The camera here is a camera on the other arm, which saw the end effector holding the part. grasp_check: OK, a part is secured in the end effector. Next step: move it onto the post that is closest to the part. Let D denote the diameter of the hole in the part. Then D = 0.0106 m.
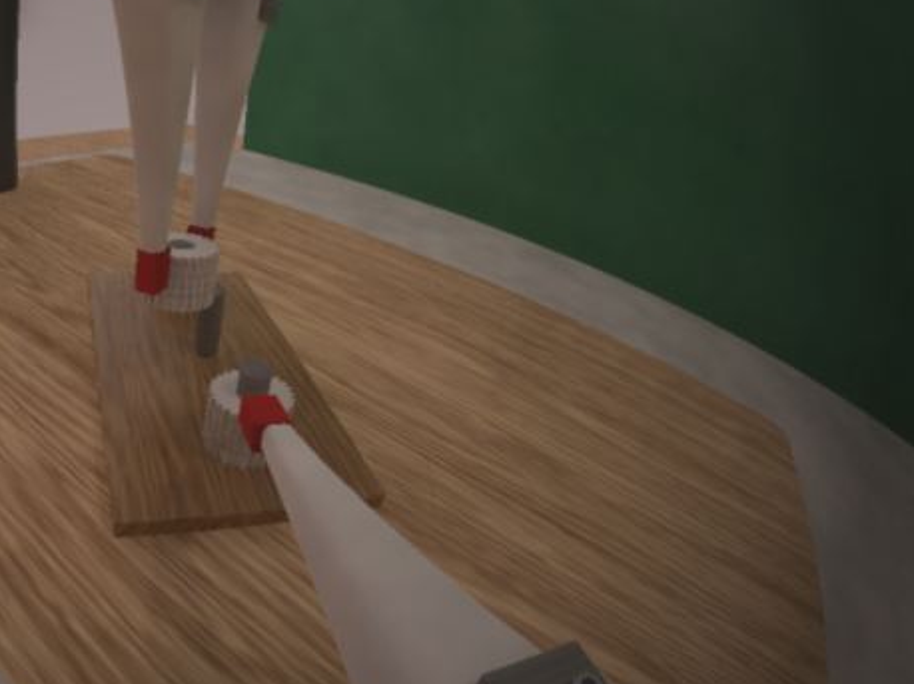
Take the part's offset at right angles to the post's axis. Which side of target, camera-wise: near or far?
Near.
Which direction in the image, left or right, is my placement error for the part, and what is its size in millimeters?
Left, 13.5 mm
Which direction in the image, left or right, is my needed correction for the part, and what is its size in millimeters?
Right, 13.5 mm
